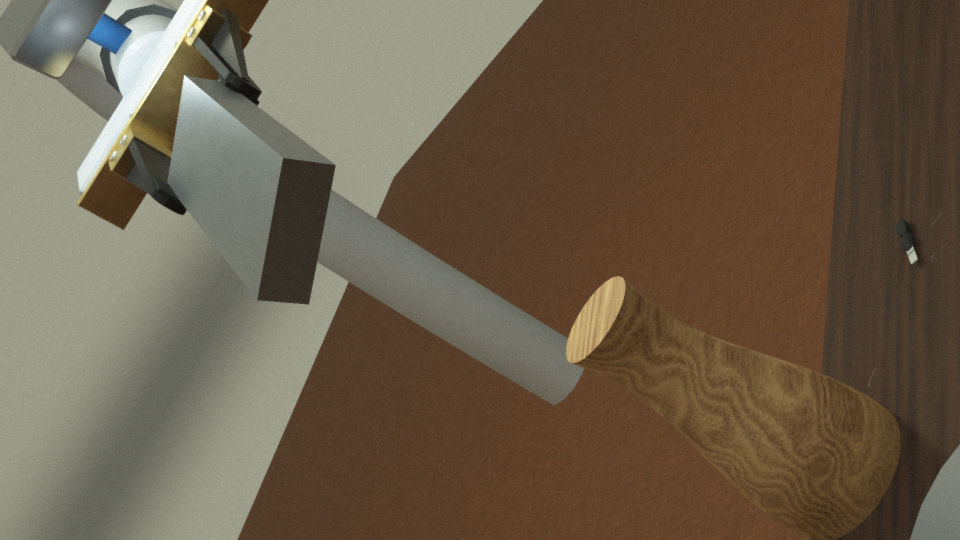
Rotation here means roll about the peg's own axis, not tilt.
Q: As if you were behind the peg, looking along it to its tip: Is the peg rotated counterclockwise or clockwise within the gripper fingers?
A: Clockwise
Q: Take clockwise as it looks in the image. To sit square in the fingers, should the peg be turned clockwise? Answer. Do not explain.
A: Yes
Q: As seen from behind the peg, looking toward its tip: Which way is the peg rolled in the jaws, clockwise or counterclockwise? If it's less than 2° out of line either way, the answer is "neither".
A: Clockwise
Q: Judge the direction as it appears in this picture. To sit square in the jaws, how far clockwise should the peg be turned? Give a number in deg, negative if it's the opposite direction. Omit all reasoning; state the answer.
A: 22
